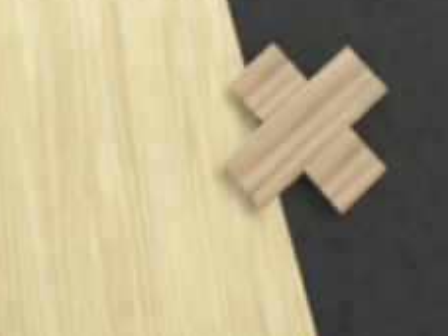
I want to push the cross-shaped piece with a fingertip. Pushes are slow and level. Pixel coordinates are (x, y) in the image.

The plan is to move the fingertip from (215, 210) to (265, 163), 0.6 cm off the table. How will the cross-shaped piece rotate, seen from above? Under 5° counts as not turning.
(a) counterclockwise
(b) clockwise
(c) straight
c
